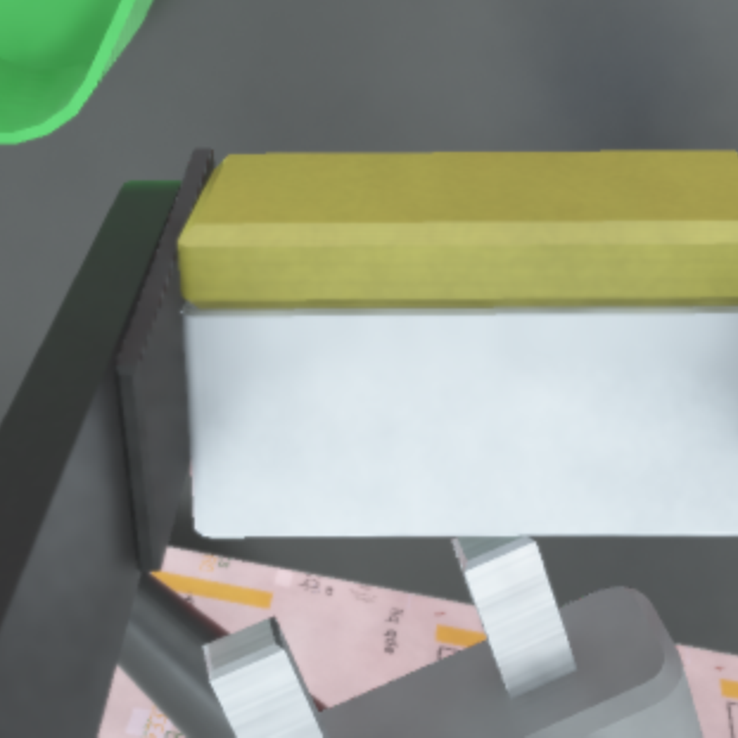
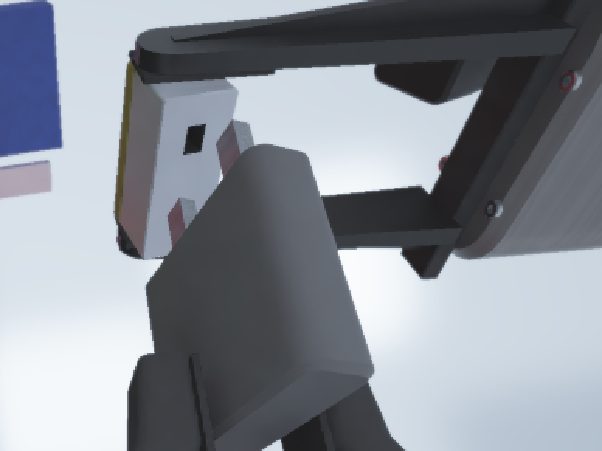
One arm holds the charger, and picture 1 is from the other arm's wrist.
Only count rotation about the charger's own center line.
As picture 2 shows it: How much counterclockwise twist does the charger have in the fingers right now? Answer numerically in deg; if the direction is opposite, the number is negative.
-15.6

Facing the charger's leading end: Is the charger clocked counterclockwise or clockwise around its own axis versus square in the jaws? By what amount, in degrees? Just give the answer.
15.6° counterclockwise

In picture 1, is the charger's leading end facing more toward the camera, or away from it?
toward

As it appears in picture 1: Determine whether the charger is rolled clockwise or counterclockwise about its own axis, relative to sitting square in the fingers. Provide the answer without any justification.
counterclockwise
